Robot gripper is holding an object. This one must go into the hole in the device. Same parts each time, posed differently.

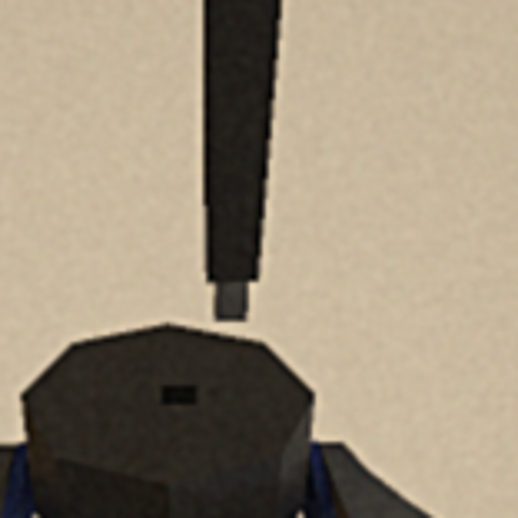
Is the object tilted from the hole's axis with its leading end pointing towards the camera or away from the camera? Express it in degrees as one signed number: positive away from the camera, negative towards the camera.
0
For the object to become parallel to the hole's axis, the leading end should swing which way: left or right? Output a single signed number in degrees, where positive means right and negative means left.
0
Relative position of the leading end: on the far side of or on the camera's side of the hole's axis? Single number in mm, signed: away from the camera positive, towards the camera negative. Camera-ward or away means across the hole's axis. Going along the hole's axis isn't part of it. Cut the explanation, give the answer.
4
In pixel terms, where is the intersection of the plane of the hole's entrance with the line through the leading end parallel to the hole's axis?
(227, 378)
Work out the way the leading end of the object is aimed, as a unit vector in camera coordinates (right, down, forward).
[0.00, 0.79, 0.62]
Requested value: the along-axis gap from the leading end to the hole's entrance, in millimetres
8 mm

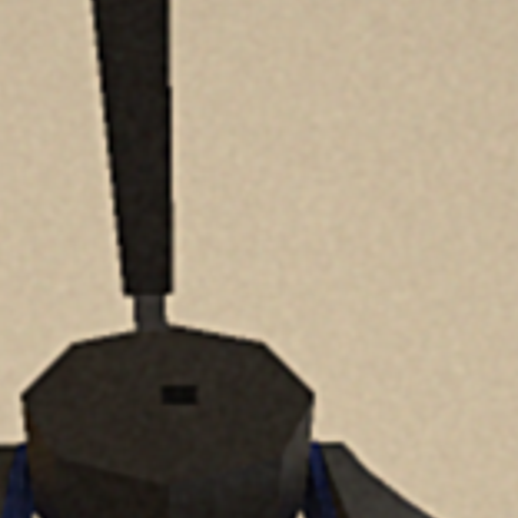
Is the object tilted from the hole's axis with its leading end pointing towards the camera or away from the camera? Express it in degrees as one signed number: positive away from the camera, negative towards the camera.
5
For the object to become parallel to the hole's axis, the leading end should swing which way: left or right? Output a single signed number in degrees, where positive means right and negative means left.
-2
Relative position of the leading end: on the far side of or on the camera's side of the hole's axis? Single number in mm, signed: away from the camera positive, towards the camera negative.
4
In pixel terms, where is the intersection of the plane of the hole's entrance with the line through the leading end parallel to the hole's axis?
(151, 374)
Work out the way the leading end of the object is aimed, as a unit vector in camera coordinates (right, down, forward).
[0.03, 0.73, 0.68]
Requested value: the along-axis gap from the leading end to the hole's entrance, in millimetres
7 mm

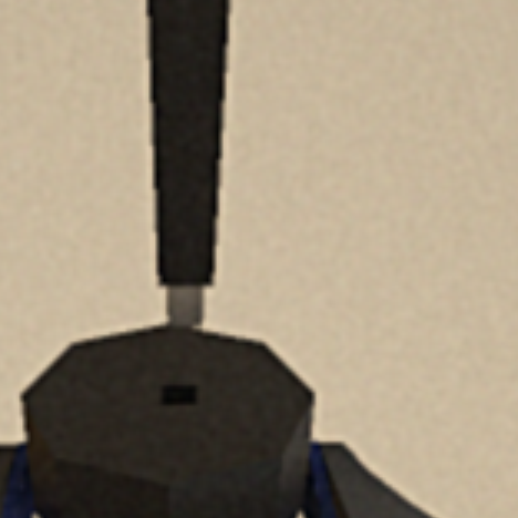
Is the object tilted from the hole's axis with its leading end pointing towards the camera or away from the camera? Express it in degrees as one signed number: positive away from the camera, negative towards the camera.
5
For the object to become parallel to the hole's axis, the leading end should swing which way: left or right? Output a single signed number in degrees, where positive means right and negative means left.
0
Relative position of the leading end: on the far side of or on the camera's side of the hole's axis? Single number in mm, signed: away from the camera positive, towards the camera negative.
-3
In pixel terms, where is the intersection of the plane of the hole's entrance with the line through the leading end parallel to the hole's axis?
(183, 409)
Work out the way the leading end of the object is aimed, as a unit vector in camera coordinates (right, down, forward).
[0.00, 0.73, 0.68]
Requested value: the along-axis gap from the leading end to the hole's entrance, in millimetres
11 mm

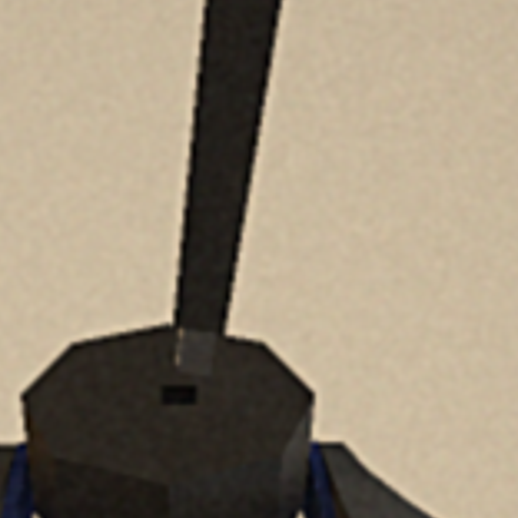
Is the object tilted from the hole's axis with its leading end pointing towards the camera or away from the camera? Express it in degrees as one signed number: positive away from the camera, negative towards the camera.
-14
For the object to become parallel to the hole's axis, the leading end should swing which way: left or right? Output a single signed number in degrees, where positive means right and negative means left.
7
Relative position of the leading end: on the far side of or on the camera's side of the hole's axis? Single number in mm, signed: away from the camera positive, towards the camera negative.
0
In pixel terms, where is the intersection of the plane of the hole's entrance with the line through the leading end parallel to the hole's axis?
(192, 394)
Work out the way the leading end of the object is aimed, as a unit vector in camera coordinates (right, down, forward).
[-0.12, 0.90, 0.41]
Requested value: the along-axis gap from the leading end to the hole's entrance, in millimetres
3 mm

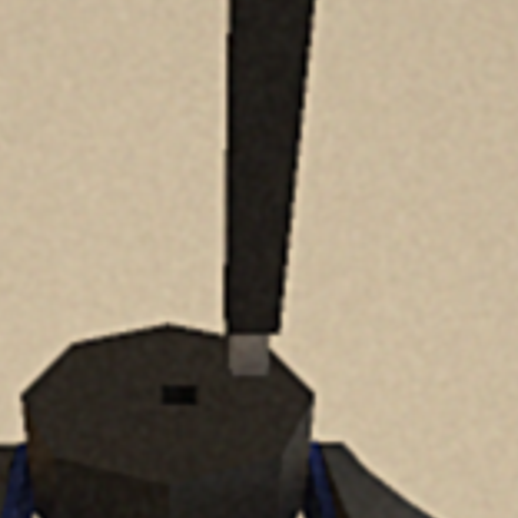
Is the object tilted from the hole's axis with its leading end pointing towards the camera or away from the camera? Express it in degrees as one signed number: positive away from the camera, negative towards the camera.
-1
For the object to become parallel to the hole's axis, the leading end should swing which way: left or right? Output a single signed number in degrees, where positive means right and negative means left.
0
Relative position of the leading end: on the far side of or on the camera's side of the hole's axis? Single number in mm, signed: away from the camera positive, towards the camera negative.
-4
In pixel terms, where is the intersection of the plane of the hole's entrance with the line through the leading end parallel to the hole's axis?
(245, 417)
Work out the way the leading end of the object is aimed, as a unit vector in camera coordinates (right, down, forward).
[-0.01, 0.80, 0.60]
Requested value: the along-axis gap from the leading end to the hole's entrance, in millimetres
6 mm

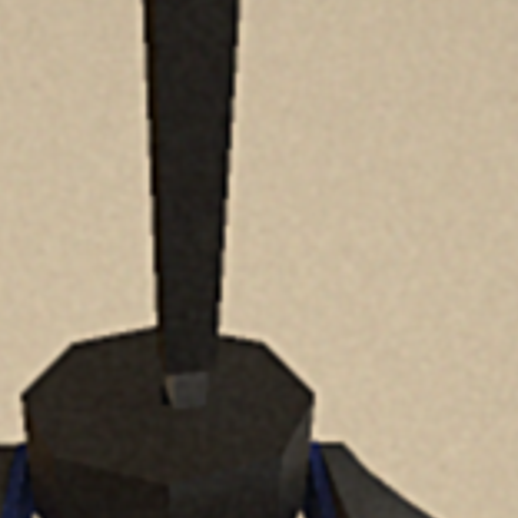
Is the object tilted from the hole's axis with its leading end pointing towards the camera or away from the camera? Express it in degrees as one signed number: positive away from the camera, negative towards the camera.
3
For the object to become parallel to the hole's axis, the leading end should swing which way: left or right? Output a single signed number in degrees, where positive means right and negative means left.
0
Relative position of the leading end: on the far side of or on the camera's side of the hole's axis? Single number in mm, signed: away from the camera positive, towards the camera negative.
-1
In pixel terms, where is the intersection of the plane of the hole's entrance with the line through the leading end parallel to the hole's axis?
(186, 400)
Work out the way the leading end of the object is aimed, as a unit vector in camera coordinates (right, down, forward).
[0.00, 0.75, 0.66]
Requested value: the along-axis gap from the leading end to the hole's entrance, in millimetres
0 mm

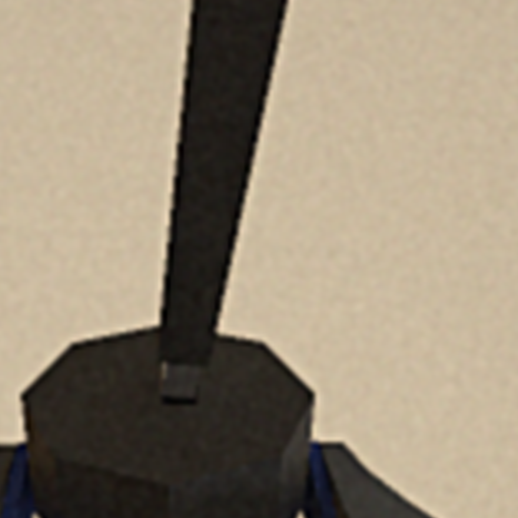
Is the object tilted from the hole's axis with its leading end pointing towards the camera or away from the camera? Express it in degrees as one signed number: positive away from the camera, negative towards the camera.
9
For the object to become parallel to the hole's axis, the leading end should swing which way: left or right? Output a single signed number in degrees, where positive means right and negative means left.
7
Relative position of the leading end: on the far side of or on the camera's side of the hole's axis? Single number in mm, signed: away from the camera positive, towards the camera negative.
-1
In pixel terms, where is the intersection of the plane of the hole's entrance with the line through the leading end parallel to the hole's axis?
(177, 400)
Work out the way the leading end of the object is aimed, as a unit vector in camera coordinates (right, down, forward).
[-0.12, 0.68, 0.73]
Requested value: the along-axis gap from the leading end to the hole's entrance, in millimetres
2 mm

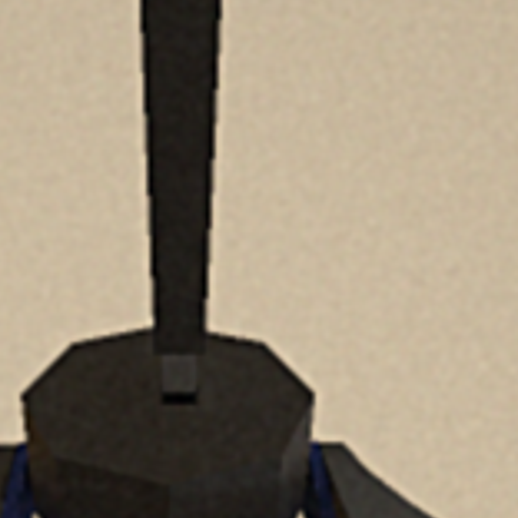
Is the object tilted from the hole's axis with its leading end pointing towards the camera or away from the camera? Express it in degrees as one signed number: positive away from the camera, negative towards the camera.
0
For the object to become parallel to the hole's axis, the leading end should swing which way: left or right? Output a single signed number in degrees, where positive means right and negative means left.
0
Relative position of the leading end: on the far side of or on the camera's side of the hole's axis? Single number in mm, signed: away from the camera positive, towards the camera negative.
0
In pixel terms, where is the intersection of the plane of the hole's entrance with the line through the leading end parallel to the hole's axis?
(179, 394)
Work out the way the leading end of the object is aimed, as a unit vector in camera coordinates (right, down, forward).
[0.00, 0.79, 0.62]
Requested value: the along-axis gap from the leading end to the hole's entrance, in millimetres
1 mm
